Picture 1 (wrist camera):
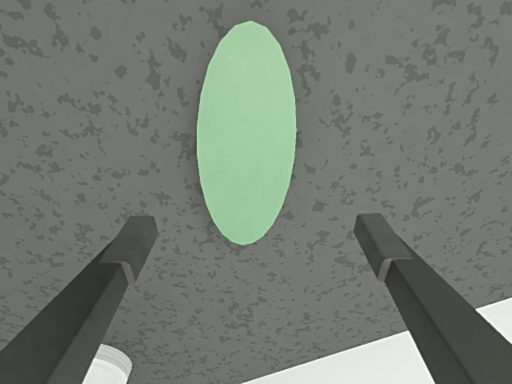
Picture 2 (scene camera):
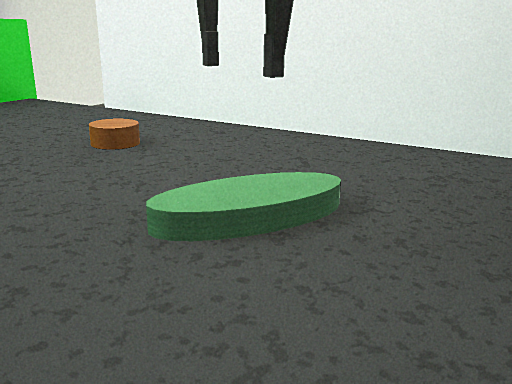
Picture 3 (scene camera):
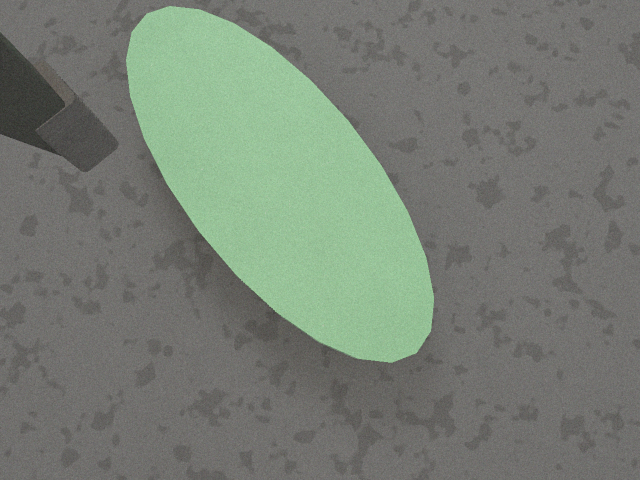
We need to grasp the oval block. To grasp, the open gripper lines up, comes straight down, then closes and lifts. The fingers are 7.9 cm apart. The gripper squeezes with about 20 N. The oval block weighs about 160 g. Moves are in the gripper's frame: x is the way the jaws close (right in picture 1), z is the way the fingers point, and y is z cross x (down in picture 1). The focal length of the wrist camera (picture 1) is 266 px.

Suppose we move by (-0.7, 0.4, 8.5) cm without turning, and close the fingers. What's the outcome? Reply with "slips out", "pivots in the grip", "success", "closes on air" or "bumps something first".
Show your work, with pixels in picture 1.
Open fingertips: (187, 153) and (302, 152)
Their height above the table: 2.3 cm
Way in: clear.
Between the pads: nothing. They close 0.2 cm short of it.
Answer: closes on air

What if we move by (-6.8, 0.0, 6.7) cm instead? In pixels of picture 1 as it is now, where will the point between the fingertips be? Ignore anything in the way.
(145, 159)

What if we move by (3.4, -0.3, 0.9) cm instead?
(336, 204)

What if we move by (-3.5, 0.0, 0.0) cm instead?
(168, 225)

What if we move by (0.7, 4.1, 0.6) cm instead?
(270, 283)
